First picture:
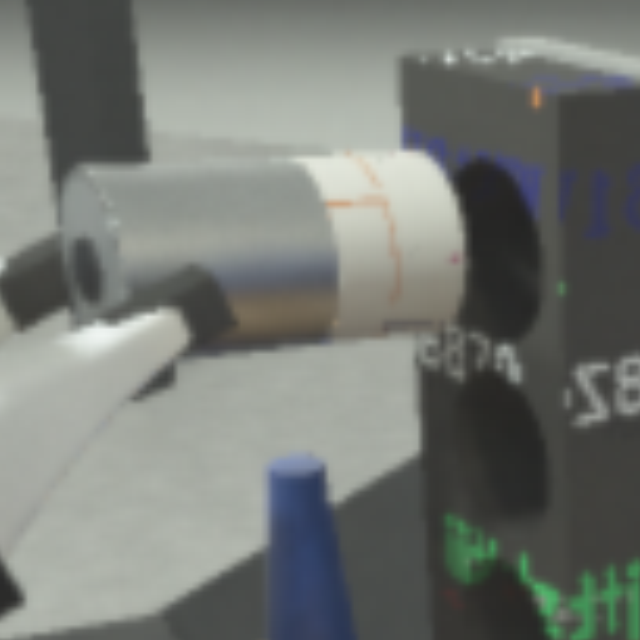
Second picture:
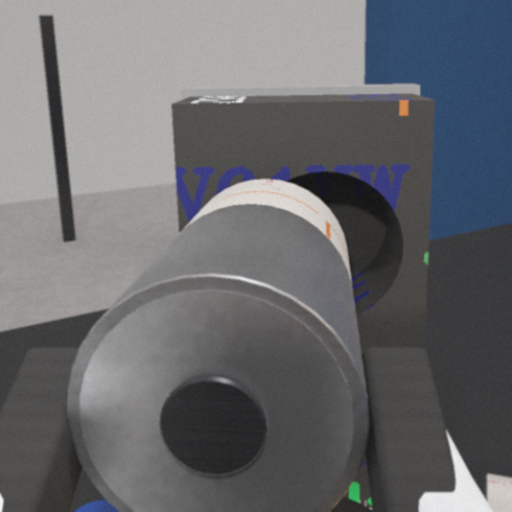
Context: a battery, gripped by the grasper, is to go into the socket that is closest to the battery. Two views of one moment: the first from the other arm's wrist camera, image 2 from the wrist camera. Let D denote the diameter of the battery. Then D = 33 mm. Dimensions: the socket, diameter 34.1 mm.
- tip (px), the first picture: [424, 242]
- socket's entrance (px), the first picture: [492, 252]
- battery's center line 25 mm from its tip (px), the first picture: [297, 253]
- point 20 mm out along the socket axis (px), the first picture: [396, 266]
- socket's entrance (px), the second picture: [324, 249]
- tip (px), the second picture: [266, 258]
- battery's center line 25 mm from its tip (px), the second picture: [252, 302]
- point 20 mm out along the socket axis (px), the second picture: [330, 282]
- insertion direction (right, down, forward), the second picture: [0.01, -0.24, 0.97]
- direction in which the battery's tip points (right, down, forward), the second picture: [0.06, -0.21, 0.98]
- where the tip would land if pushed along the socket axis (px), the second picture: [267, 248]
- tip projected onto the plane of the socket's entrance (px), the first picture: [457, 238]
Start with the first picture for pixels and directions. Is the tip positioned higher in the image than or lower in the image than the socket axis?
higher
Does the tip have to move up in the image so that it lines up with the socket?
no
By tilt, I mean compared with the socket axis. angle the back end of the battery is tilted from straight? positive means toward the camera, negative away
-3°
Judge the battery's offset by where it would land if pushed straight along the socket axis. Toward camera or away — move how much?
11.6 mm toward the camera.
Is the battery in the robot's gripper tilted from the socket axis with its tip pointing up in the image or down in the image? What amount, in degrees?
3° down
